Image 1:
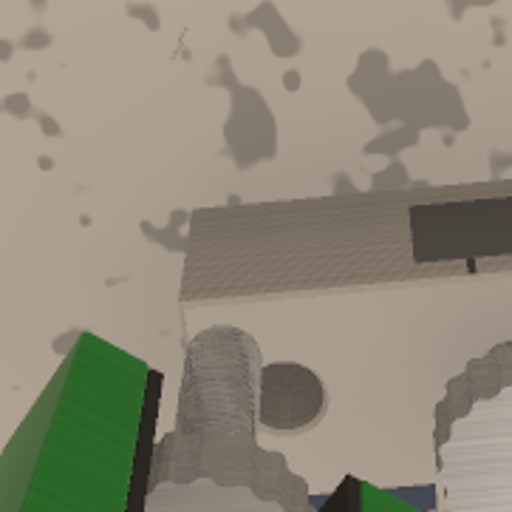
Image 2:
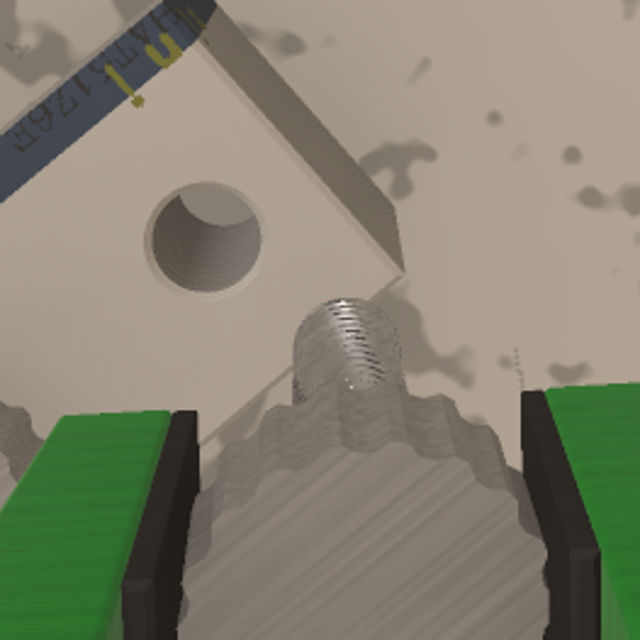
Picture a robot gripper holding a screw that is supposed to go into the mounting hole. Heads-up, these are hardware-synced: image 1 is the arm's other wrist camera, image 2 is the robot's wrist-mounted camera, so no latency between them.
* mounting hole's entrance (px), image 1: (284, 398)
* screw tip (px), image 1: (223, 358)
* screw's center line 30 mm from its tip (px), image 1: (210, 486)
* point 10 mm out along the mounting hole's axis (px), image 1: (283, 439)
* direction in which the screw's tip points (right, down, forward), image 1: [-0.03, -0.39, 0.92]
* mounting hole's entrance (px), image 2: (206, 242)
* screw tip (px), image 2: (345, 346)
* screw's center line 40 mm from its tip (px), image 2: (364, 561)
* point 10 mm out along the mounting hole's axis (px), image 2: (197, 271)
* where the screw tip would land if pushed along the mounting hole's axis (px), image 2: (344, 306)
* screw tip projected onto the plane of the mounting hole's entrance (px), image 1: (228, 312)
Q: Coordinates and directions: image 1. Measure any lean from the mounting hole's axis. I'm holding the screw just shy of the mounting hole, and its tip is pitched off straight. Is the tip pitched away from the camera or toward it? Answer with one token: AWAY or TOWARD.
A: AWAY
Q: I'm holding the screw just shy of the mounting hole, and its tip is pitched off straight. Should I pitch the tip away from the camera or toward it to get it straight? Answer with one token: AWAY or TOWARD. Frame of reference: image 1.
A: TOWARD
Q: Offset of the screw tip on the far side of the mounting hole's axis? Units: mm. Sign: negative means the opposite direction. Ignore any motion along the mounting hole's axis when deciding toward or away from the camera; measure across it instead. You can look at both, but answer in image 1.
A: -12.8
